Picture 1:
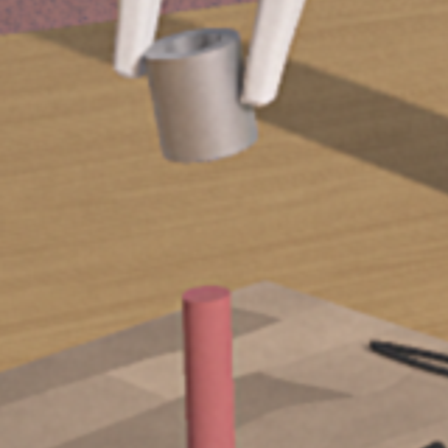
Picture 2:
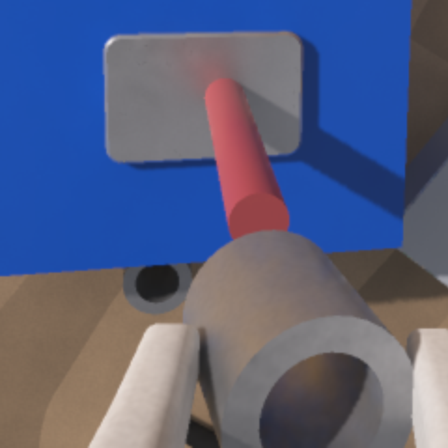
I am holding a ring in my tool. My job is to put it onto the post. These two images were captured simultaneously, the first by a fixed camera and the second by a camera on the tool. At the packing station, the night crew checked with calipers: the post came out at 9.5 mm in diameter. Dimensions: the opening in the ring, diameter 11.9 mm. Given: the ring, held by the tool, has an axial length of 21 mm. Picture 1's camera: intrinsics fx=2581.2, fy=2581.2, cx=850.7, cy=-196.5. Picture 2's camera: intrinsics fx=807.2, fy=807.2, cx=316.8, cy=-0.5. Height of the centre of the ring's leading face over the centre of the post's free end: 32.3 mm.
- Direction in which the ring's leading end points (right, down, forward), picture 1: [0.12, 0.97, 0.22]
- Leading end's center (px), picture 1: (210, 146)
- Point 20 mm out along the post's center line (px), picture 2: (276, 287)

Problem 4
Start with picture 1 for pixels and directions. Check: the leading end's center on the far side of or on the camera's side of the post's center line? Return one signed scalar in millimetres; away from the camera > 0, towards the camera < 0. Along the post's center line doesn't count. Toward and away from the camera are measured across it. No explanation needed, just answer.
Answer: -5.2

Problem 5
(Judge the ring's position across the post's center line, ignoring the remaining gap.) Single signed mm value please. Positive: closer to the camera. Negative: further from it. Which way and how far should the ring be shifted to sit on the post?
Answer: -5.2

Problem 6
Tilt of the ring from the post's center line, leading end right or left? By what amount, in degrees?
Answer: Right, 8°

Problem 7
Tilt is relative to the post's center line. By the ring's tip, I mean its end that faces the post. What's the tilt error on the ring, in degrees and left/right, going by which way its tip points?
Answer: 8° right

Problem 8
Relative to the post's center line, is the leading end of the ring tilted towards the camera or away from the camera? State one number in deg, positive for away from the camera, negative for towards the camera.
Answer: 1
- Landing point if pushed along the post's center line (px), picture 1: (215, 302)
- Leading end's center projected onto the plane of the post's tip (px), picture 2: (237, 197)
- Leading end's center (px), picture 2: (263, 307)
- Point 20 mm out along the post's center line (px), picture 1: (203, 198)
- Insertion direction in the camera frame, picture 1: [-0.01, 0.99, 0.17]
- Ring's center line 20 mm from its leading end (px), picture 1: (192, 49)
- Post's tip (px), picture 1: (206, 293)
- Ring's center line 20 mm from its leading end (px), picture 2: (318, 407)
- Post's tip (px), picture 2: (259, 222)

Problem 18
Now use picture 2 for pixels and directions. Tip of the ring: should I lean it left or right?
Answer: Right.

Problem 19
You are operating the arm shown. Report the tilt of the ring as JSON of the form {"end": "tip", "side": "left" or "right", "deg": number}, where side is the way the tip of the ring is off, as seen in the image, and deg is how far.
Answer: {"end": "tip", "side": "left", "deg": 8}
